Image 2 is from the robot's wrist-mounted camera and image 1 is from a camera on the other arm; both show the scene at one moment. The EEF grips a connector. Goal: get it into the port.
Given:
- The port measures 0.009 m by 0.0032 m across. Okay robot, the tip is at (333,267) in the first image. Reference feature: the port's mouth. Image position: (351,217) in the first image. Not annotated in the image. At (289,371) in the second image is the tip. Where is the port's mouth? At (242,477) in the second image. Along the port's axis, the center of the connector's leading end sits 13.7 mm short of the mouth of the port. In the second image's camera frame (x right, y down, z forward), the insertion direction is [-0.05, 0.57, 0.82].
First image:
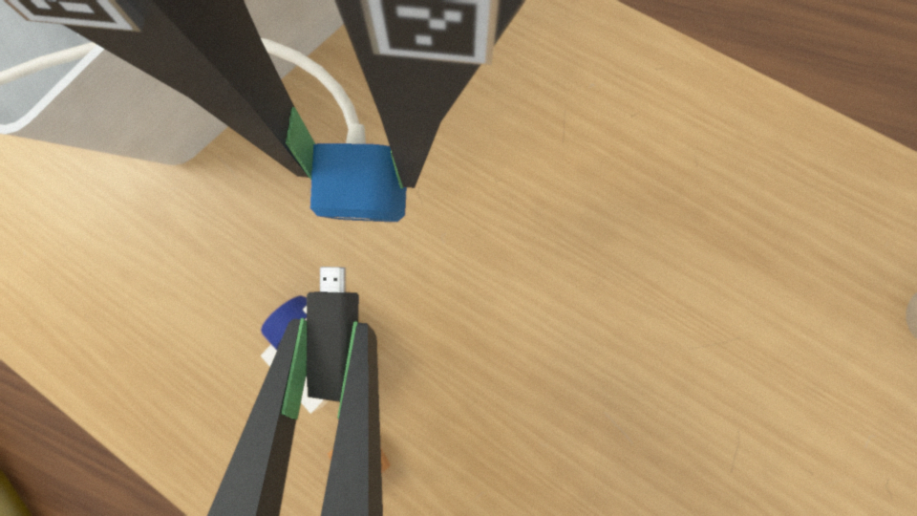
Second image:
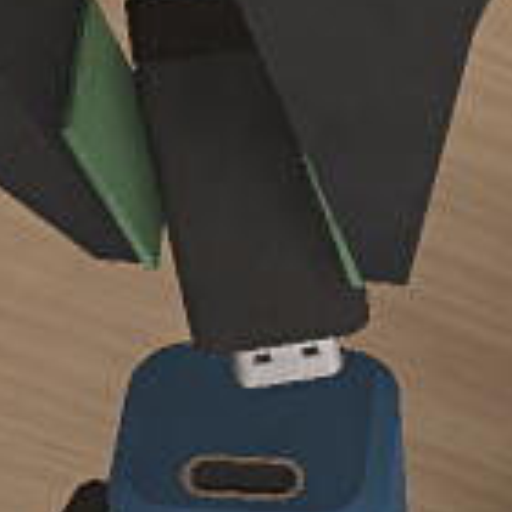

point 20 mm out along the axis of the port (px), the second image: (218,318)
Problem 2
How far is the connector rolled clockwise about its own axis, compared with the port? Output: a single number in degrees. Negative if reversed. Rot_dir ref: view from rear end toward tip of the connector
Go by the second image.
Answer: -14
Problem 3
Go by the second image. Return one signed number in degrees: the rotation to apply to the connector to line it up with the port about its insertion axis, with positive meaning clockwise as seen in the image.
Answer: 14
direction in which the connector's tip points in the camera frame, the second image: [-0.01, 0.58, 0.81]
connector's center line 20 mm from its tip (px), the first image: (332,339)
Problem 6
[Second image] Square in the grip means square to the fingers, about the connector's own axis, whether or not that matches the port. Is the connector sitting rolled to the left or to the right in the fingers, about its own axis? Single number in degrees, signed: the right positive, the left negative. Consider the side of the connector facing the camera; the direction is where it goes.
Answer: 17
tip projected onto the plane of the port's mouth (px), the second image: (302,477)
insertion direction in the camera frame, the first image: [0.06, -1.00, 0.00]
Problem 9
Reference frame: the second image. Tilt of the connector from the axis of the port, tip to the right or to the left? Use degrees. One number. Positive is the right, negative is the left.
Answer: 2
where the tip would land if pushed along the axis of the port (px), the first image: (335,217)
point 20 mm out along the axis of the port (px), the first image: (347,291)
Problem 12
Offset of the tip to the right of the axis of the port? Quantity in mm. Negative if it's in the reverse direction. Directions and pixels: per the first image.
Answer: -4
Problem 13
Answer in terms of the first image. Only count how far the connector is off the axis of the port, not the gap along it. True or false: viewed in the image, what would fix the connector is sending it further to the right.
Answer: True
